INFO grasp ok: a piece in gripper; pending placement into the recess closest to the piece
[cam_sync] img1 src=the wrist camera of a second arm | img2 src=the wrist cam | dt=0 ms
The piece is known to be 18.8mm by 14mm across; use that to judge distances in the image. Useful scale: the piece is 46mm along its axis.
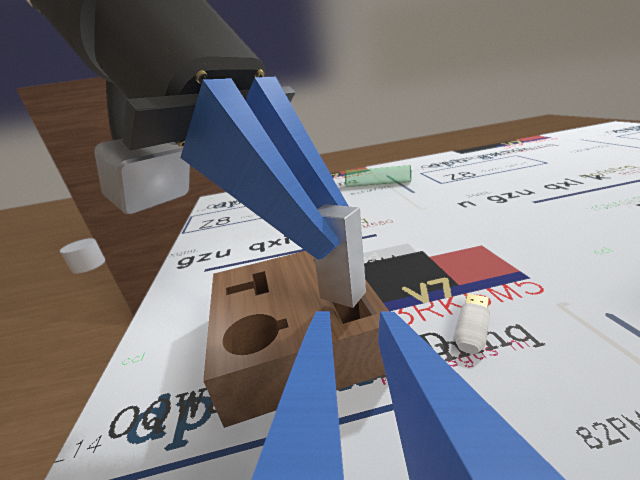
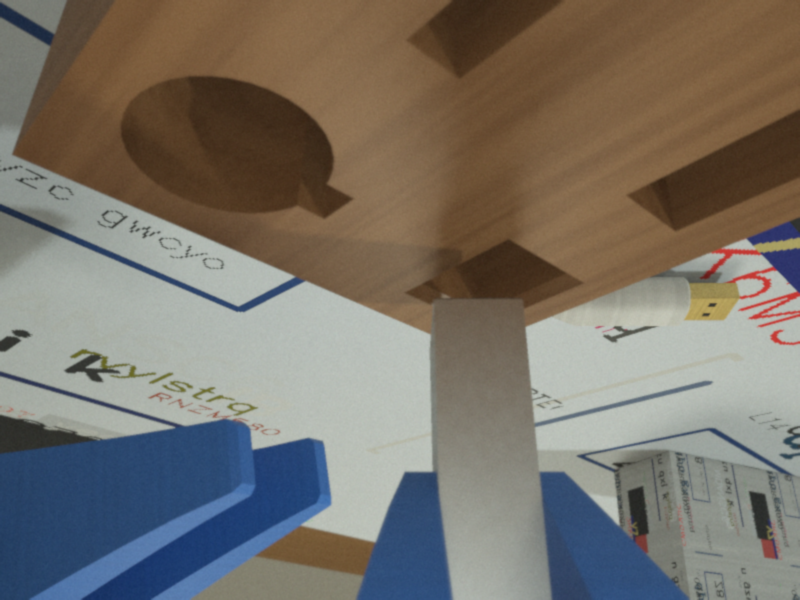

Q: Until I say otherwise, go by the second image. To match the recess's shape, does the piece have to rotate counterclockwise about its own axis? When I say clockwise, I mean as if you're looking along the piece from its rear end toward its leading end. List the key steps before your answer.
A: Across its leading end, its midline runs from (434, 324) to (512, 323)
Matched to the recess, that would run from (445, 311) to (499, 335)
So it's rolled about 42° counterclockwise
Answer: no

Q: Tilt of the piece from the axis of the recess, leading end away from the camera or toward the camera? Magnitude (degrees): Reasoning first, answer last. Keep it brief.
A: Leading end at (473, 323)
30 mm back along its center line: (483, 504)
If it were straight, that would be at (475, 504)
The difference has a component of 0.2 px toward the camera
At about 1.6 px/mm, that's 0.2 / 1.6 = 0.1 mm
Its rear end leans asin(0.1 / 30) = 0° that way
Answer: 0 degrees

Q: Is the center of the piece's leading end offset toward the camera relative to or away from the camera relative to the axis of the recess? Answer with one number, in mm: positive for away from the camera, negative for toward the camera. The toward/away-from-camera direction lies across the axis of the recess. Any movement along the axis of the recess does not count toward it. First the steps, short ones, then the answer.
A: The second image: leading end at (473, 323), recess at (492, 288)
The first image: leading end at (343, 295), recess at (350, 304)
Let g be the gap along the axis, d the offset away from the second image's camera, and s the offset to the right in the second image
s ≈ -3.5 mm
In the second image it looks 5.9 mm out along the axis: 0.87 g + 0.49 d + 0.01 s = 5.9
In the first image it looks -3.2 mm across the axis (right is positive): 0.9 d + 0.44 s = -3.2
Solving: g = 7.9 mm, d = -1.8 mm
Answer: -1.8

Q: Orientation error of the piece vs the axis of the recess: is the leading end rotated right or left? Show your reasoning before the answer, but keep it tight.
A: Leading end at (473, 323)
30 mm back along its center line: (483, 504)
If it were straight, that would be at (475, 504)
The difference has a component of 7.3 px right
At about 6.77 px/mm, that's 7.3 / 6.77 = 1.1 mm
Its rear end leans asin(1.1 / 30) = 2° that way, so its leading end points left
Answer: left
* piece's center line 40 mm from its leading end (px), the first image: (335, 222)
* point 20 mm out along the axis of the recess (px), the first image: (346, 272)
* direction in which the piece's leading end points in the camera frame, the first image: [0.12, 0.90, 0.41]
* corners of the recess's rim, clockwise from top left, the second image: (420, 292), (507, 248), (568, 283), (480, 321)
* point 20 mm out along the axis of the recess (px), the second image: (496, 395)
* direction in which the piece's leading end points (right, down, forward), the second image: [0.00, -0.88, 0.48]
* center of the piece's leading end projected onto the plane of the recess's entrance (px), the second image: (472, 283)
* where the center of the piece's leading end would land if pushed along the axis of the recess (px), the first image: (344, 308)
